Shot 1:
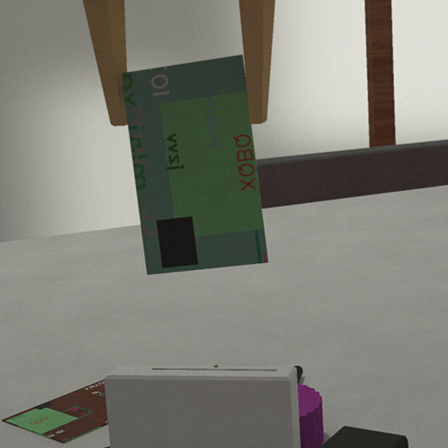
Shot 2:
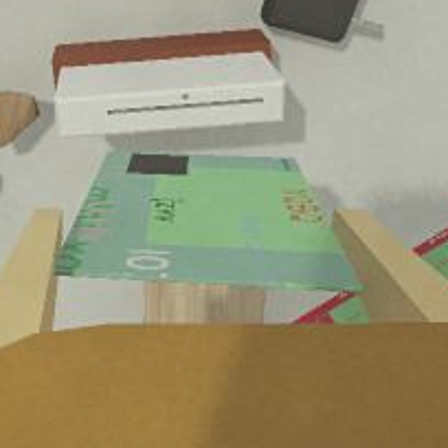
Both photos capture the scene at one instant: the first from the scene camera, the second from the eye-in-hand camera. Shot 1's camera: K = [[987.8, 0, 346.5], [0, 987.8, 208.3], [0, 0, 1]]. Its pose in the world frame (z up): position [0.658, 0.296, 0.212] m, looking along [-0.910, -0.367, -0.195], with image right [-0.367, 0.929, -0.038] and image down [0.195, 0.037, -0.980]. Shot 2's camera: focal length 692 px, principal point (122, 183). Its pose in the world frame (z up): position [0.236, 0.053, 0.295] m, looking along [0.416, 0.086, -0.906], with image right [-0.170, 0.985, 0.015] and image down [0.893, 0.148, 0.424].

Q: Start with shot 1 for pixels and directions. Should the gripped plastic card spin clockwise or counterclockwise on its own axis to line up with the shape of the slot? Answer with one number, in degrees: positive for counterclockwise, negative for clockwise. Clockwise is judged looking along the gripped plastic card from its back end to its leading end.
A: 5
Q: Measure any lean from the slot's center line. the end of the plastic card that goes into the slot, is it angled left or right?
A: right
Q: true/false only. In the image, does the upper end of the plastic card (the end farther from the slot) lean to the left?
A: true
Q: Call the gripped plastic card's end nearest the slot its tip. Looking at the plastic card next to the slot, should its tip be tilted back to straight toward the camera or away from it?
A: Its tip should be tilted back away from the camera.
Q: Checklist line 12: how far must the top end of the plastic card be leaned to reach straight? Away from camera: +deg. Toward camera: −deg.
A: -10°
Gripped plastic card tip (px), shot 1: (206, 268)
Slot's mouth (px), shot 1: (214, 369)
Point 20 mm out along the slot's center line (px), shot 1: (211, 324)
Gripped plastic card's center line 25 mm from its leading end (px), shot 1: (199, 209)
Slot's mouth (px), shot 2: (185, 106)
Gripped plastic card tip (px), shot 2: (200, 155)
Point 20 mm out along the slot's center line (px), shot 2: (191, 126)
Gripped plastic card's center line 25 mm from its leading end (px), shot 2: (200, 180)
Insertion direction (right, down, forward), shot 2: [-0.02, -0.42, 0.91]
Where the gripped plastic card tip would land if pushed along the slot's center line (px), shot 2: (185, 106)
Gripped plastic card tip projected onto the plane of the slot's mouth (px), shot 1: (213, 369)
